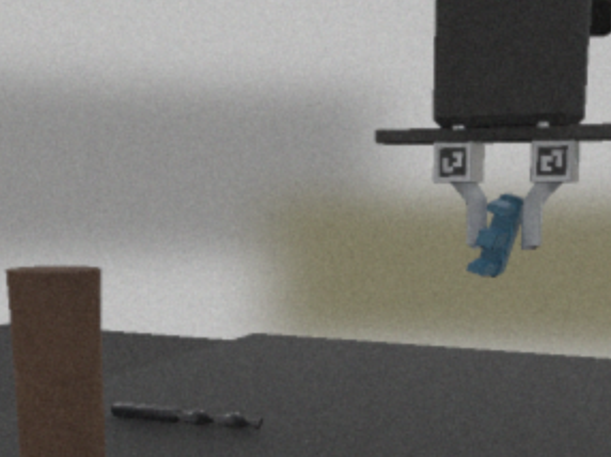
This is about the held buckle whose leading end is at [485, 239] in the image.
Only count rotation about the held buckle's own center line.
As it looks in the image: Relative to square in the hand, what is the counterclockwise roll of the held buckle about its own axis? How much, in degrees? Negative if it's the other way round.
-17
